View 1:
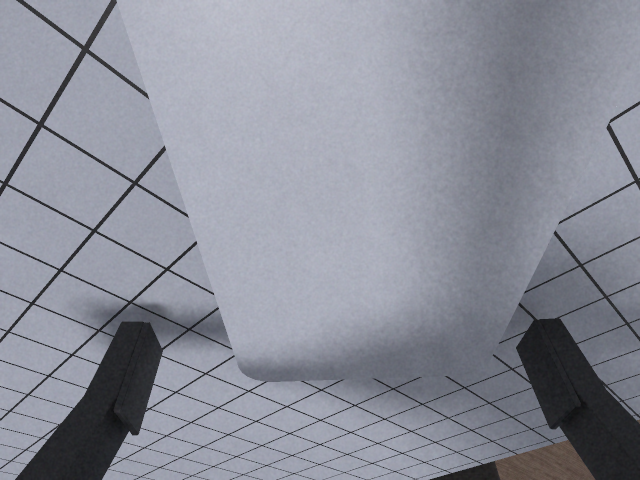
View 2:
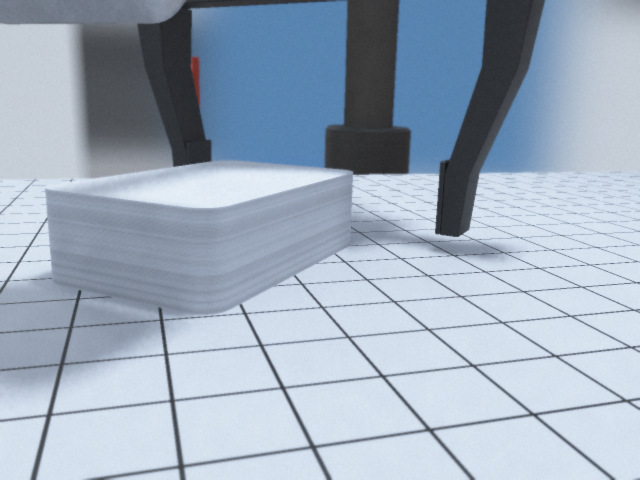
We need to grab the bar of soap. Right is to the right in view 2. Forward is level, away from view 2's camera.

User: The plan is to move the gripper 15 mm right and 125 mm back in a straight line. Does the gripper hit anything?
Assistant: Yes.
